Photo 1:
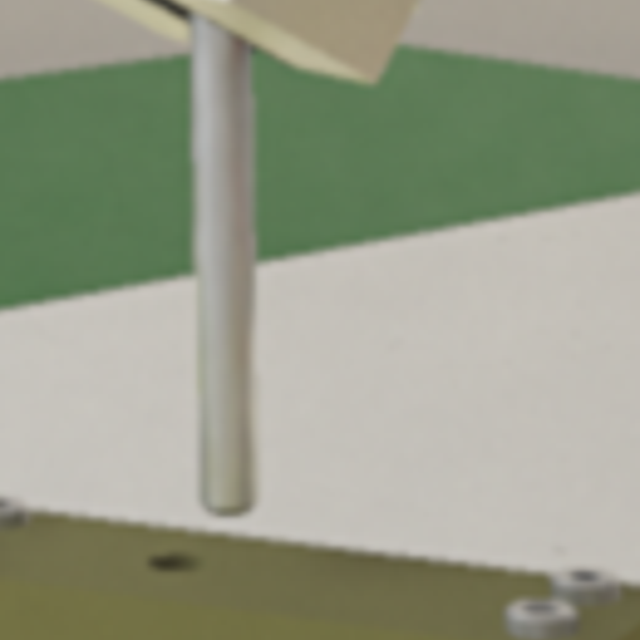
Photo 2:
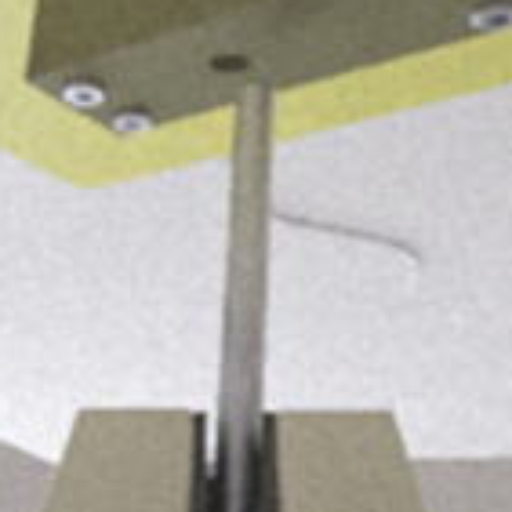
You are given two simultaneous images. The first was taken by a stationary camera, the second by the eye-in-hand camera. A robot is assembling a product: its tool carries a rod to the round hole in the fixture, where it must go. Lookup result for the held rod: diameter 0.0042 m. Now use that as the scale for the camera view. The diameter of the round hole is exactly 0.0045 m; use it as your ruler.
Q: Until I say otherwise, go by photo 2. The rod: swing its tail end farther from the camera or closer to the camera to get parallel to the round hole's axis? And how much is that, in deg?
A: 0°
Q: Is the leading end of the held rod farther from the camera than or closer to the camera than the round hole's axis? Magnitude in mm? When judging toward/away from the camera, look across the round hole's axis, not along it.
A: Closer, 2.5 mm
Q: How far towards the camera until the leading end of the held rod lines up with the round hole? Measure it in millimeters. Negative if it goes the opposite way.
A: -2.5
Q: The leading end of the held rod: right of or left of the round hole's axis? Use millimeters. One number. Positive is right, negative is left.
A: 2.9
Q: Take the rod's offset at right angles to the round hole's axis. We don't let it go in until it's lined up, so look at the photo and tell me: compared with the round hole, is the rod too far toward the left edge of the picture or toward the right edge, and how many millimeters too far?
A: Toward the right edge, 2.9 mm
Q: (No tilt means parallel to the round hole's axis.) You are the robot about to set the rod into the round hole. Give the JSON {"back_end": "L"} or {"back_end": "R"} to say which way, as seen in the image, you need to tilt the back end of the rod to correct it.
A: {"back_end": "R"}
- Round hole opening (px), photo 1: (177, 563)
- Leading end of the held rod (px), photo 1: (230, 512)
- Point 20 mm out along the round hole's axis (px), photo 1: (178, 287)
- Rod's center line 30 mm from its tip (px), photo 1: (221, 88)
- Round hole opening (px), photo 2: (229, 63)
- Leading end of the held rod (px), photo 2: (256, 86)
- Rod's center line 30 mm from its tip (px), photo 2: (240, 397)
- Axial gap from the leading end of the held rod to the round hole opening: 4.1 mm
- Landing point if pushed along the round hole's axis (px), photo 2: (256, 52)
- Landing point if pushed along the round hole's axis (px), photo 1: (229, 567)
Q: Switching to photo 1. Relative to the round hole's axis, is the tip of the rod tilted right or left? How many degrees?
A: Right, 1°
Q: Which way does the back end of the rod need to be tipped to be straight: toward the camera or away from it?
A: The back end needs to be tipped toward the camera.
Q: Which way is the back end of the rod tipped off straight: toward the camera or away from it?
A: The back end is tipped away from the camera.
